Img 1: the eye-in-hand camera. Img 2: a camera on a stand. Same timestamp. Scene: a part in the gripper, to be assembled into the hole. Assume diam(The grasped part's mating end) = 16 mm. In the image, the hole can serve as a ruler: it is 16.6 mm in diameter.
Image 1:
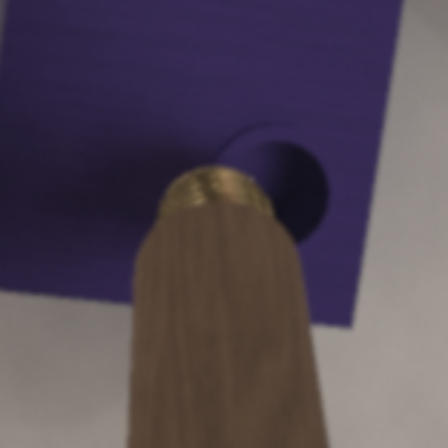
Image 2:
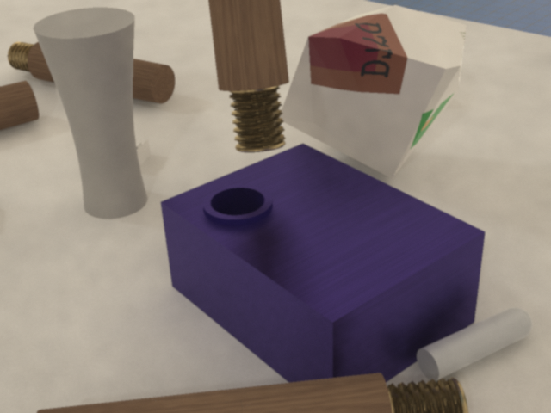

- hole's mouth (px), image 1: (275, 195)
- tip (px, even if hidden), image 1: (214, 217)
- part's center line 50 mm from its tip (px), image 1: (225, 408)
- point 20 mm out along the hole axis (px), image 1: (309, 220)
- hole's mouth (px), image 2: (237, 201)
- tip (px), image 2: (260, 147)
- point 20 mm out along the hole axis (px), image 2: (233, 142)
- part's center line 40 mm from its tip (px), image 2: (245, 13)
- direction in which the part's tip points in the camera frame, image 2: [0.10, 0.96, 0.26]
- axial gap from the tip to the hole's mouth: 13 mm
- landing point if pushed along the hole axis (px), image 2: (262, 185)
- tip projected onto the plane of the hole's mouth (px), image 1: (197, 200)

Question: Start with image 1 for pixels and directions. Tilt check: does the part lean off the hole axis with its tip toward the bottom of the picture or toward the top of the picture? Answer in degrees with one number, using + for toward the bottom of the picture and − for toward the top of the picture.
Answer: -13

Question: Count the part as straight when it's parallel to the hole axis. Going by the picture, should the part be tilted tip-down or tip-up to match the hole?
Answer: tip-down

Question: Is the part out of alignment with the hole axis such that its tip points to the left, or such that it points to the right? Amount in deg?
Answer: right, 9°

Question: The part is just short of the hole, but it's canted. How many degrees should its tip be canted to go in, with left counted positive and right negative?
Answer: +9°

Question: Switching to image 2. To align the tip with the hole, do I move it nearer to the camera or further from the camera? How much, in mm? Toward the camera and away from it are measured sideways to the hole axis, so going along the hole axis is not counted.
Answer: nearer, 9 mm

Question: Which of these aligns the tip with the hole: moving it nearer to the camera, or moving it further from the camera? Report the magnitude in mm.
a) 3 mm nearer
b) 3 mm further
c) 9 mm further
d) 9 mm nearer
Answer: d
